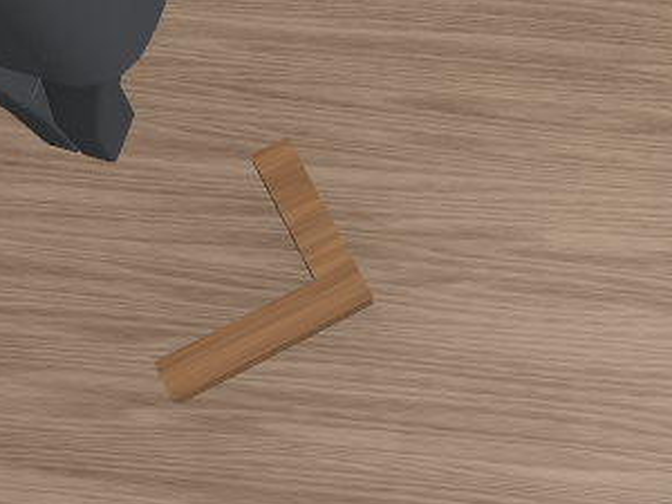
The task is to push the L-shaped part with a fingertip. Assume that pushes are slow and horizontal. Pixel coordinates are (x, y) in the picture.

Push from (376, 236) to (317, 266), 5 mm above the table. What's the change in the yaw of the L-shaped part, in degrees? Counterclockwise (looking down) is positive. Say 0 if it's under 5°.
0
